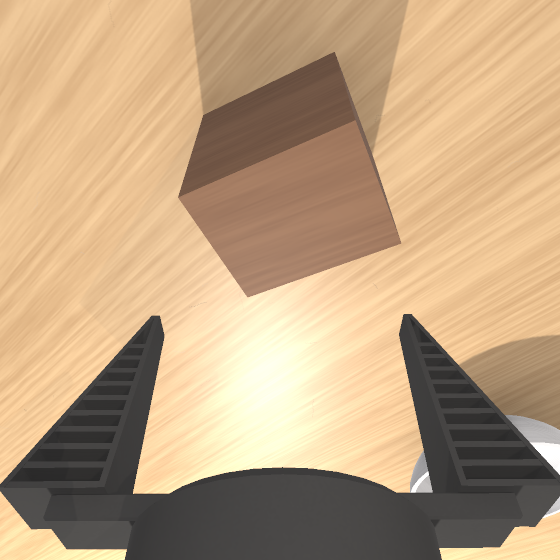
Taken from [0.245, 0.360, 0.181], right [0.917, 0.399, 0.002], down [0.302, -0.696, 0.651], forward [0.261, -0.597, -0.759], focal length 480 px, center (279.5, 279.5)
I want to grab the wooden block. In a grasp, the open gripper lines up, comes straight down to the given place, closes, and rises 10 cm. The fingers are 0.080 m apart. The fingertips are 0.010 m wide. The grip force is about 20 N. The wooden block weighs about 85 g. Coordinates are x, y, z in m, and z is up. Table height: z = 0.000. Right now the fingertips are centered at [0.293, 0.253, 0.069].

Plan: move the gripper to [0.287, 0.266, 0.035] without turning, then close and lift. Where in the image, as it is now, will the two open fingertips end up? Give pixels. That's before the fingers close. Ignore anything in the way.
[173, 232] and [389, 231]

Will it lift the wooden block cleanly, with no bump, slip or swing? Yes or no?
No
